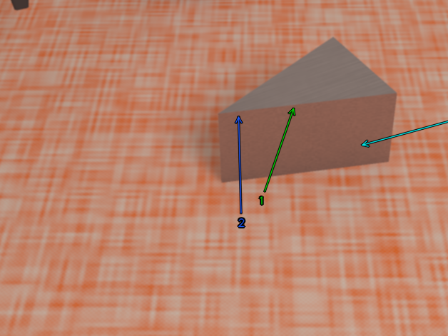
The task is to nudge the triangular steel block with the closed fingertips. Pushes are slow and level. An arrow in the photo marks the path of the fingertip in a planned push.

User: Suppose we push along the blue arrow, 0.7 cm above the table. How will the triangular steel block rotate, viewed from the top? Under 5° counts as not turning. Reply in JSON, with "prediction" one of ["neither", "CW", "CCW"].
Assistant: {"prediction": "CW"}
